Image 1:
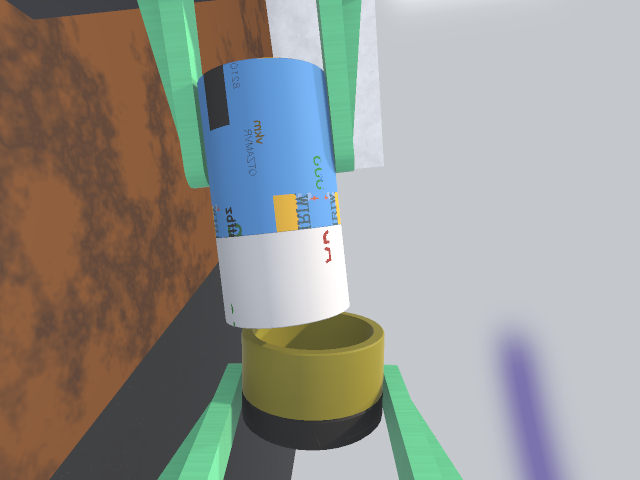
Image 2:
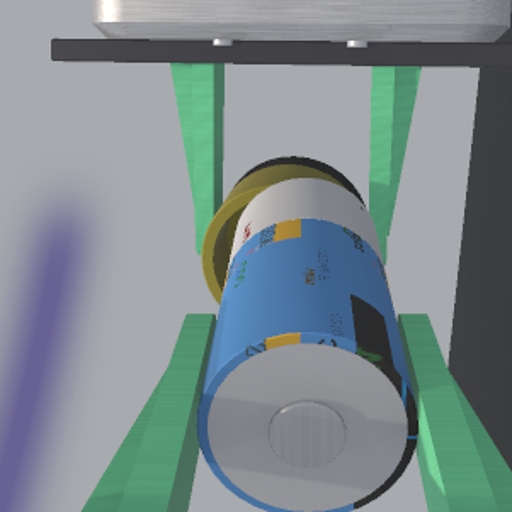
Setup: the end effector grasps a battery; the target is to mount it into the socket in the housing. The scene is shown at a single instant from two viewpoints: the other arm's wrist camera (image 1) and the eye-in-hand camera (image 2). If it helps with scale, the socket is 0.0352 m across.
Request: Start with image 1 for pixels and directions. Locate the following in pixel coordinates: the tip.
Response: (288, 312)
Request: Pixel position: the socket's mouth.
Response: (313, 327)
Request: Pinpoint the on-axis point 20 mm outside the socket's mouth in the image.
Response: (314, 260)
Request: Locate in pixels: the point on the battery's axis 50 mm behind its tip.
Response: (267, 124)
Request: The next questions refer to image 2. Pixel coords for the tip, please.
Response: (305, 243)
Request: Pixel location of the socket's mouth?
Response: (282, 264)
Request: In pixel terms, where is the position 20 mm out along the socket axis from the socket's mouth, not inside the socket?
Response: (268, 304)
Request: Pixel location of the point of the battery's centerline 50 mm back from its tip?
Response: (306, 382)
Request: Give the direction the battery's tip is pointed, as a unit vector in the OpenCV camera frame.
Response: [0.02, -0.27, 0.96]
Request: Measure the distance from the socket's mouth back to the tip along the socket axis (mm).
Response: 7.2 mm
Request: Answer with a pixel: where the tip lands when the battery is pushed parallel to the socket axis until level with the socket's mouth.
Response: (309, 231)
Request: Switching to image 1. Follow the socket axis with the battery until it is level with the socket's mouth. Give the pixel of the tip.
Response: (288, 338)
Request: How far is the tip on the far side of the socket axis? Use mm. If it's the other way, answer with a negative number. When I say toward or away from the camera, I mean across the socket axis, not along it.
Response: -8.9
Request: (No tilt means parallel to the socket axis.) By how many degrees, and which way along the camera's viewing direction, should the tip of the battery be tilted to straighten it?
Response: 3.2° away from the camera
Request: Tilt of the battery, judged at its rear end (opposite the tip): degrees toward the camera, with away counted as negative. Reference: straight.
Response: -3.2°
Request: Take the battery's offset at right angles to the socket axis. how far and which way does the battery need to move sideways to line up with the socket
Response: 7.0 mm right
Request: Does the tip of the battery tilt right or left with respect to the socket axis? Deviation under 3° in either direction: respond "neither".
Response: Right
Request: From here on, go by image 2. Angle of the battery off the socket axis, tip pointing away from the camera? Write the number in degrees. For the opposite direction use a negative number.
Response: -0.8
